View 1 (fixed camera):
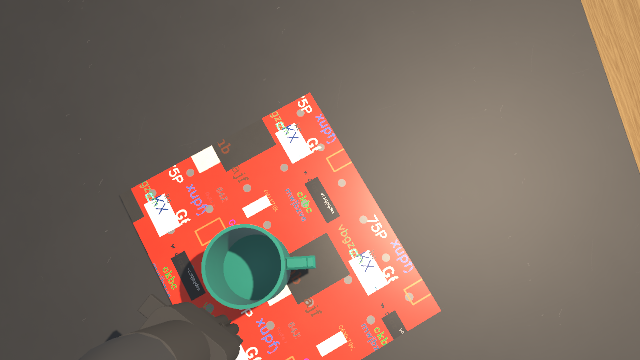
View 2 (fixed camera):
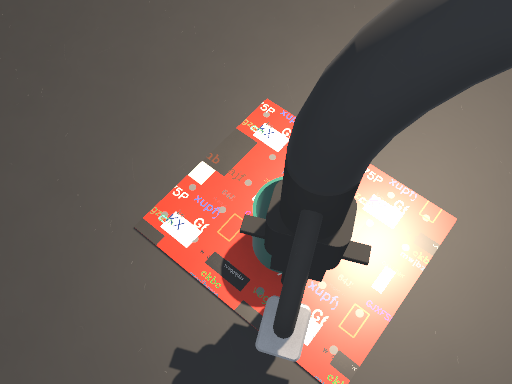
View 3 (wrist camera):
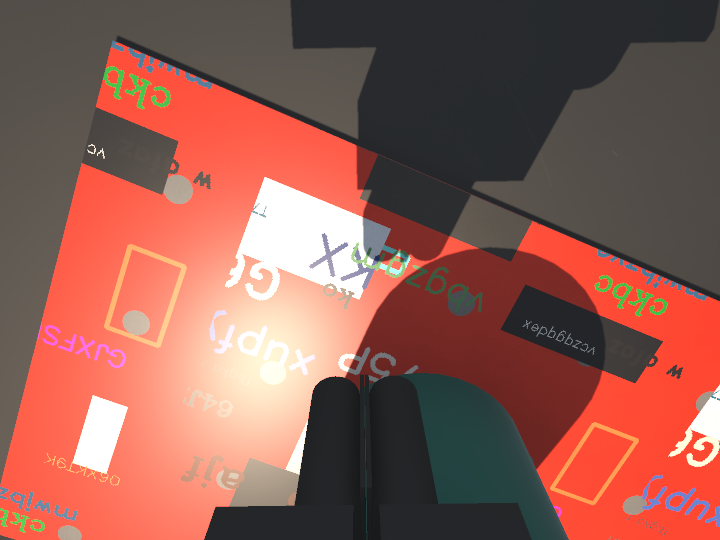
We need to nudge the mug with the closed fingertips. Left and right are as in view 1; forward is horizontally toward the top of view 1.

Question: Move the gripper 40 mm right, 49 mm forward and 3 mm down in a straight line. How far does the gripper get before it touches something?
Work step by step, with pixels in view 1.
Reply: Path of the gripper's tip: (225, 328) to (268, 276)
Height above the table: 54 mm to 51 mm
After 13 mm, a finger hits the mug at (227, 305).
Answer: About 13 mm
